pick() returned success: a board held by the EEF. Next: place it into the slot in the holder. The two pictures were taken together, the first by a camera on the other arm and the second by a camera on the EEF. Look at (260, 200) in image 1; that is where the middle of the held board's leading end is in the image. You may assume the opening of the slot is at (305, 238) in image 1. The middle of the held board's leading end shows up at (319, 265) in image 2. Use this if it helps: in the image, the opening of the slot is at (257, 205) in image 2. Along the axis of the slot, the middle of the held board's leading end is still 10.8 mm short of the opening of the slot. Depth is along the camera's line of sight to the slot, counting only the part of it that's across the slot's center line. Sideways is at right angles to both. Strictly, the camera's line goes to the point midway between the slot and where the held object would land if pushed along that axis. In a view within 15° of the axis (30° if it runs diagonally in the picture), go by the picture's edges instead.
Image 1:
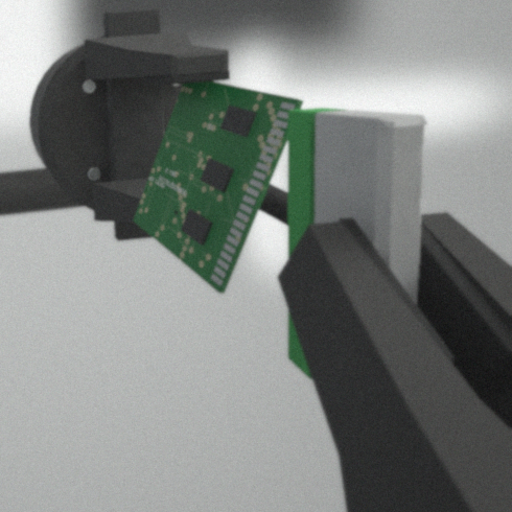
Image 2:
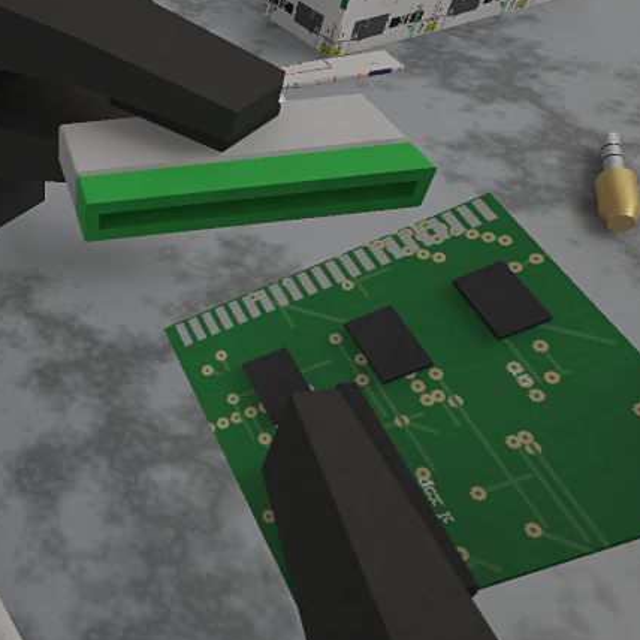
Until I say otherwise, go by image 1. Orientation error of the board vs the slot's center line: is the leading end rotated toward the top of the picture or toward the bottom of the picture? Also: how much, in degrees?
down, 2°
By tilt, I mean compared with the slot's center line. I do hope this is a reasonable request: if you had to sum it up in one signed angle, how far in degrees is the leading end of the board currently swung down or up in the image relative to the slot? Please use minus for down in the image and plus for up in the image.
-2°
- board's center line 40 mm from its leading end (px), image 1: (165, 153)
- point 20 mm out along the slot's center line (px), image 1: (253, 212)
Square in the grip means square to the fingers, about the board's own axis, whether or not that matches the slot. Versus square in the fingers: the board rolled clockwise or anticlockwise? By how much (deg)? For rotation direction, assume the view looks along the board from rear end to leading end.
anticlockwise, 20°
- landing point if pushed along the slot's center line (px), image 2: (287, 219)
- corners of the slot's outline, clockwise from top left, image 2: (99, 214), (418, 180), (411, 196), (98, 230)
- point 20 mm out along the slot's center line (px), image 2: (316, 297)
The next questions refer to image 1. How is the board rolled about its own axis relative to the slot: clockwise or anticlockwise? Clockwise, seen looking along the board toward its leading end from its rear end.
anticlockwise
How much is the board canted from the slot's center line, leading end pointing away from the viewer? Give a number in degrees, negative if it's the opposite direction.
14
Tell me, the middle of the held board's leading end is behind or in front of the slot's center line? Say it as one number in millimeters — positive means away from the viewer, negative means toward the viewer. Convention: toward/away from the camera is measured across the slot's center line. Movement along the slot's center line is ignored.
-5.5
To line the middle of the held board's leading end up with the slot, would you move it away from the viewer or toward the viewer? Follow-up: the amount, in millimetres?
away, 5.5 mm
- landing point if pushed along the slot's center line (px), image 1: (289, 213)
